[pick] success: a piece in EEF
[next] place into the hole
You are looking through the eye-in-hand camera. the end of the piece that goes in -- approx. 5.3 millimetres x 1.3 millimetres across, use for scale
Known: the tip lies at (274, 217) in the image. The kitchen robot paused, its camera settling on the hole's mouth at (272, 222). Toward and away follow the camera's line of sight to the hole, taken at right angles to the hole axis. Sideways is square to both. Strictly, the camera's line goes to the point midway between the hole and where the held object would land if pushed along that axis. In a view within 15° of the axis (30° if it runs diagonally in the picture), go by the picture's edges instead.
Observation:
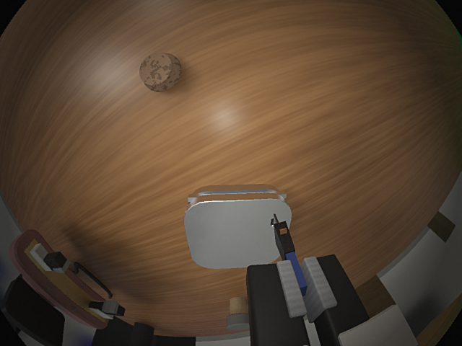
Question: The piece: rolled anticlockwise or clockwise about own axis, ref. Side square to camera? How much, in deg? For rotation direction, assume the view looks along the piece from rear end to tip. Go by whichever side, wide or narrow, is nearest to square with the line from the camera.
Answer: Hard to tell from this view: somewhere between 40° clockwise and 0°. A closer look or another angle would help.
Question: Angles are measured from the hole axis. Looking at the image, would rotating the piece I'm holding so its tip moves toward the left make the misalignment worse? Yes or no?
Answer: No
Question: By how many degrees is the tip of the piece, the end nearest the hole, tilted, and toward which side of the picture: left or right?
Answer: 2° to the right
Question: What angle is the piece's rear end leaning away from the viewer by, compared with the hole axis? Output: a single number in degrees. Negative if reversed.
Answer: -3
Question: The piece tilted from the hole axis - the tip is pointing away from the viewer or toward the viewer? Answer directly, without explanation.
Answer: Away
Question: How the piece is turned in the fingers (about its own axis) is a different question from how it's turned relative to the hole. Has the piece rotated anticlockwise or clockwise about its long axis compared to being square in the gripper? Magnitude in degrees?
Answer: Hard to tell from this view: somewhere between 0° and 40° anticlockwise. I'd look again from closer, or from another side.
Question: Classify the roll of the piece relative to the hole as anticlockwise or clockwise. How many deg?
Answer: Can't tell exactly from this view: probably between 15° clockwise and 25° anticlockwise. I'd look again from closer, or from another side.
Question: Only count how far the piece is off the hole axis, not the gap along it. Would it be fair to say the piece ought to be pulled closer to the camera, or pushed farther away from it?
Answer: pushed
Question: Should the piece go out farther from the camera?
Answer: Yes
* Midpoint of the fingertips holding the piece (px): (292, 269)
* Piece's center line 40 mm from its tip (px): (298, 284)
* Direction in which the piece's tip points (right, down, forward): [0.00, -0.35, 0.94]
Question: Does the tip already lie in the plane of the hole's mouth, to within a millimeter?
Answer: No
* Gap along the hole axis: 14.4 mm
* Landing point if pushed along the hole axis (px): (267, 202)
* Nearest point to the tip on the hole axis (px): (278, 237)
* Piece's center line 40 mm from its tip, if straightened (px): (304, 284)
